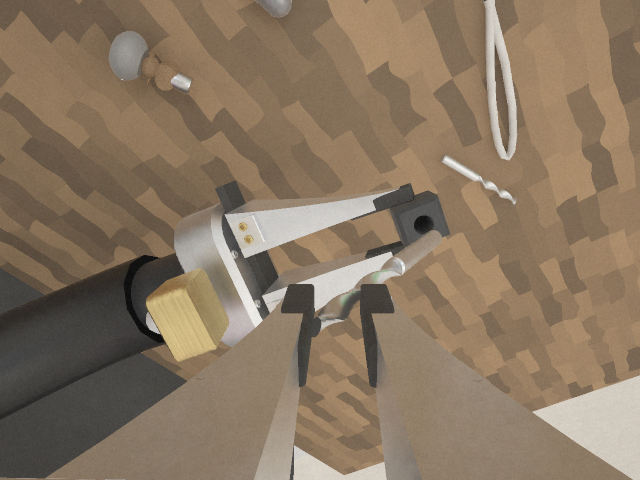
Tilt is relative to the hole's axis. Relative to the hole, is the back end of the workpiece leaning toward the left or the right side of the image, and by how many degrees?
Toward the left side, 33.7 degrees

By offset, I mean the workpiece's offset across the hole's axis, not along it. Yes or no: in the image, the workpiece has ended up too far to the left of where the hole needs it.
Yes

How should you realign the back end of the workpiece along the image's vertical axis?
Tilt it up
